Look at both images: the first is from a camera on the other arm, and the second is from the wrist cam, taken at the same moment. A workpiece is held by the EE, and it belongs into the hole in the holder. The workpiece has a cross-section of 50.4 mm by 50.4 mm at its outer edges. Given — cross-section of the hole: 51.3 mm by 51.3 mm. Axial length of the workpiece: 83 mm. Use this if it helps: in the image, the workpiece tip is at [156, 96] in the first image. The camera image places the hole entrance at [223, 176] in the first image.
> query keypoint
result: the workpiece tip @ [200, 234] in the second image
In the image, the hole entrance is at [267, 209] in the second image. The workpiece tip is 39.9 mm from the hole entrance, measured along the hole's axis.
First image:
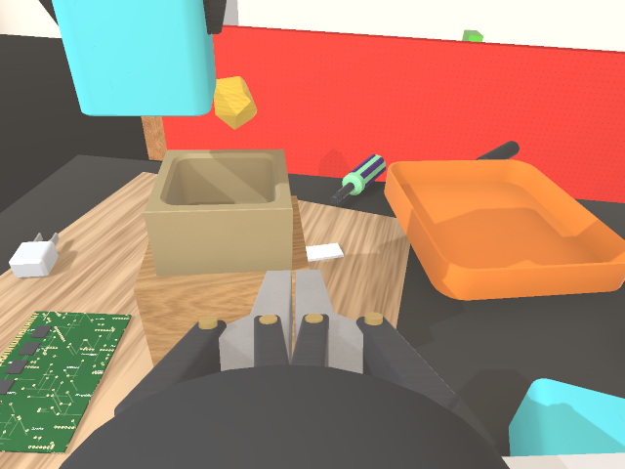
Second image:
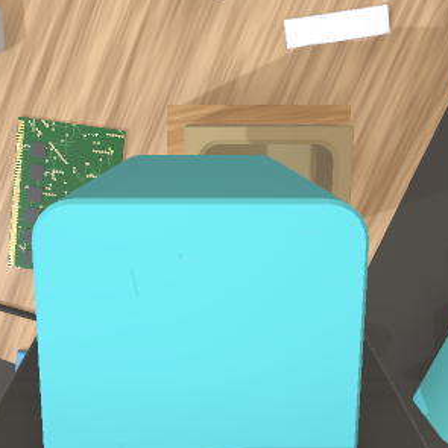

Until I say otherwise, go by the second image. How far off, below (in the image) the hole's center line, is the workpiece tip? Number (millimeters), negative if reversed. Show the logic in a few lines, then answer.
Tip at [200, 234], hole at [267, 209]
Gap along the axis ≈ 39.9 mm
Pushed straight in, it lands at [200, 210]
Its miss has a component of 0.9 px down in the image
Scale that way ≈ 2.49 px/mm
Offset = 0.9 / 2.49 = 0.4 mm
=> 0.4

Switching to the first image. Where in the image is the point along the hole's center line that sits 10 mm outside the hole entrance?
[221, 157]

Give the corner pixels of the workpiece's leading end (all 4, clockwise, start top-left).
[112, 80], [215, 81], [208, 116], [79, 116]

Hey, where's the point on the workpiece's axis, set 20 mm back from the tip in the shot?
[148, 48]

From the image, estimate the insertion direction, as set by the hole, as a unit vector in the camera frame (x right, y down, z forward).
[-0.04, 0.82, 0.57]

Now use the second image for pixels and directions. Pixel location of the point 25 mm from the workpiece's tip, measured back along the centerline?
[200, 256]

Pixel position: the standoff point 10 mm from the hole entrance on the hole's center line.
[270, 214]

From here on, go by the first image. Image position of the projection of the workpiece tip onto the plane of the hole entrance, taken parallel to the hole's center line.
[169, 177]
